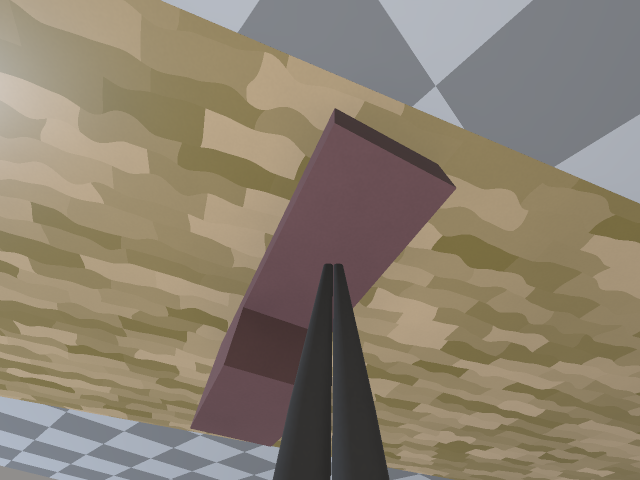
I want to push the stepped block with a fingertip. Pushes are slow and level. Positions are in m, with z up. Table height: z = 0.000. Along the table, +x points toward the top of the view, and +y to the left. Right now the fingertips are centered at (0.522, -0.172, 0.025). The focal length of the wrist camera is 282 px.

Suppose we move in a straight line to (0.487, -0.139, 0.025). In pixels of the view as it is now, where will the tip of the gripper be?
(237, 344)

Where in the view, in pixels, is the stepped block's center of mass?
(283, 326)

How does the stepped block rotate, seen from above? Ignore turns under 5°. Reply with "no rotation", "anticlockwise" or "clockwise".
anticlockwise

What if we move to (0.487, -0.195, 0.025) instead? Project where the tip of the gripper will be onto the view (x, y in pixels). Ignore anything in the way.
(395, 350)

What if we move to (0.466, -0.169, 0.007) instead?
(323, 338)

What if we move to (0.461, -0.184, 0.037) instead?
(361, 417)
